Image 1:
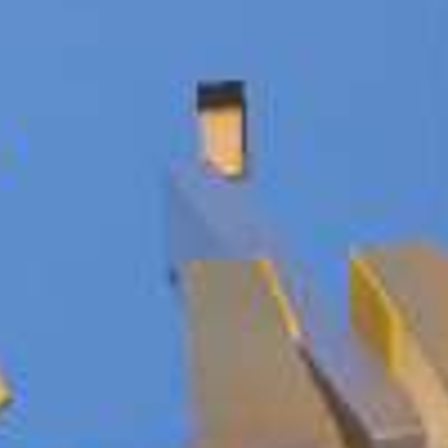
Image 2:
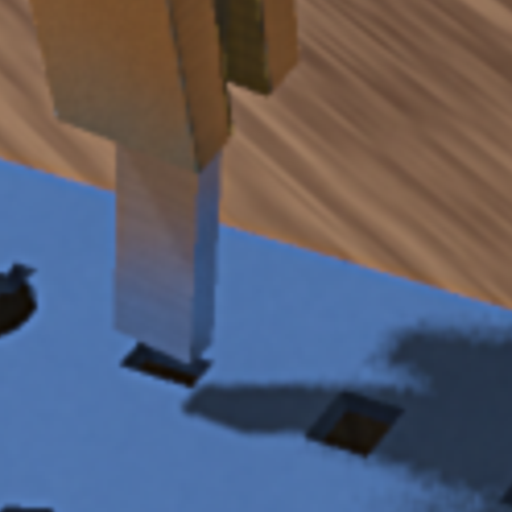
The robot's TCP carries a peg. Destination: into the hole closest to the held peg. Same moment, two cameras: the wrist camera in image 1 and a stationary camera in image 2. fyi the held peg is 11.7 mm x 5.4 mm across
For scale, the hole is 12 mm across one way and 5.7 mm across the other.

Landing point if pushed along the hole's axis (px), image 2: (181, 405)
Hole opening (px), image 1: (222, 132)
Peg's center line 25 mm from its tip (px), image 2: (168, 184)
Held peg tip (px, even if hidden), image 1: (186, 208)
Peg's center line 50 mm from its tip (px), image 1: (336, 408)
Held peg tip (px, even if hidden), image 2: (163, 338)
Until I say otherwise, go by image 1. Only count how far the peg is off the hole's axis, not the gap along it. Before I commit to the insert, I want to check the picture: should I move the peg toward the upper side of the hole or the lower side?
Move it toward the upper side in the picture.
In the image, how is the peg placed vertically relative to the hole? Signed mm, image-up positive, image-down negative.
-7 mm
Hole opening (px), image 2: (166, 363)
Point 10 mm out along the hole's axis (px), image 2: (150, 308)
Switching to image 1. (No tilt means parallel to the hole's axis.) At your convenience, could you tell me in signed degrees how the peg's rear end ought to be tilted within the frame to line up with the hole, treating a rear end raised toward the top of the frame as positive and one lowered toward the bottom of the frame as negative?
+9.4°
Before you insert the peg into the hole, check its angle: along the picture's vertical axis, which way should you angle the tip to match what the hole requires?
Down
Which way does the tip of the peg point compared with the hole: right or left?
Left
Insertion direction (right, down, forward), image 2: [0.08, 0.65, 0.76]
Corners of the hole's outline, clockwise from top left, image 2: (141, 338), (214, 362), (191, 389), (118, 365)
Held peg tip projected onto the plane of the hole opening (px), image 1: (175, 189)
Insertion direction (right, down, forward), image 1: [0.02, -0.28, 0.96]
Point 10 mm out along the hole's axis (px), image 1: (234, 144)
